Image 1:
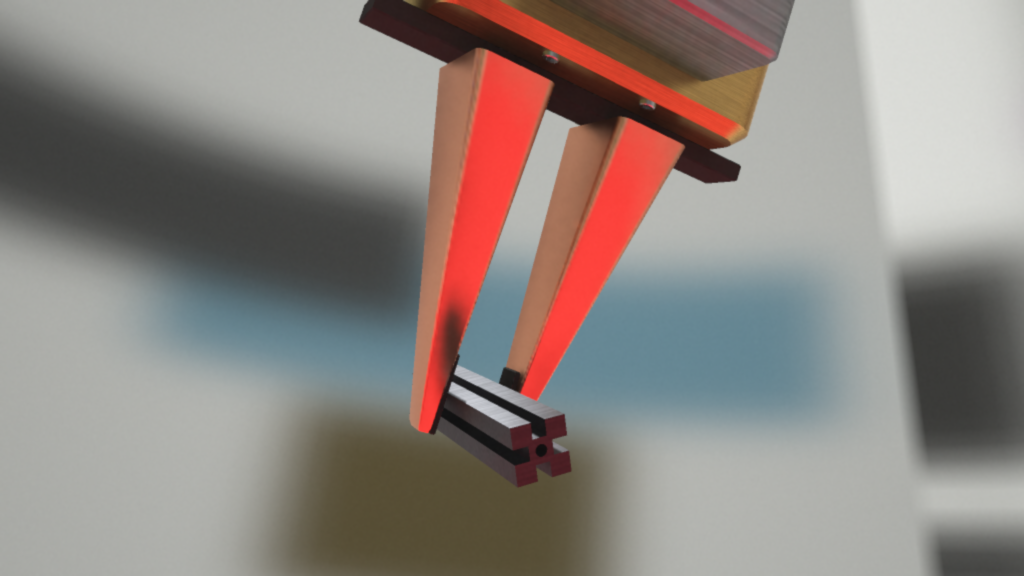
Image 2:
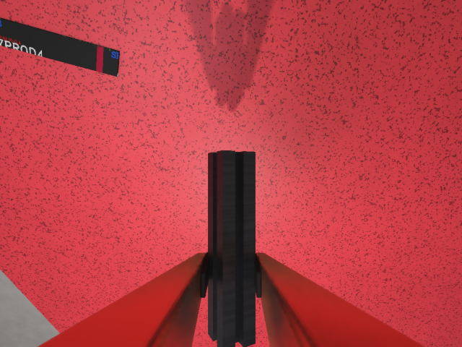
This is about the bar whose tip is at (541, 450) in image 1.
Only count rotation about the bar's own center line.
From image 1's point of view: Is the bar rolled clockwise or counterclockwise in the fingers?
counterclockwise
